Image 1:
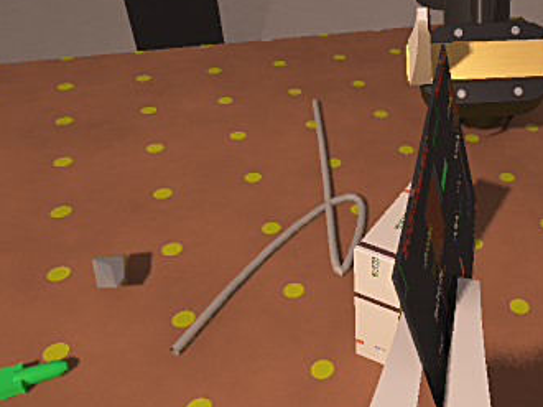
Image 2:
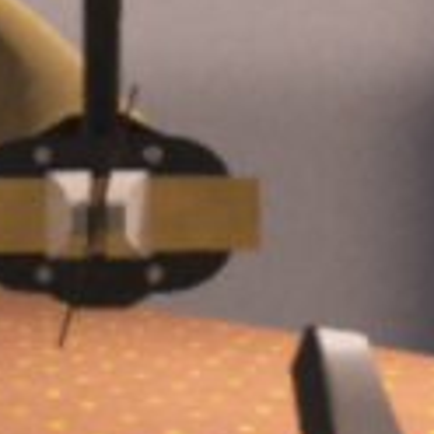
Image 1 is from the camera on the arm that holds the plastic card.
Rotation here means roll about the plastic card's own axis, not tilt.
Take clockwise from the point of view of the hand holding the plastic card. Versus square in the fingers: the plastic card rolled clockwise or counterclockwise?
Counterclockwise
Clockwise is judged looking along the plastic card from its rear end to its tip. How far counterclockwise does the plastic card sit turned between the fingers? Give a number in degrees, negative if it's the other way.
17
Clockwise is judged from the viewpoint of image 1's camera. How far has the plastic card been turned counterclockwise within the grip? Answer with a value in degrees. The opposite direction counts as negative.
17
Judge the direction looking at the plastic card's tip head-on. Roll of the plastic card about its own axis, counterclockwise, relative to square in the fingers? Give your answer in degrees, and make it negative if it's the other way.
-17
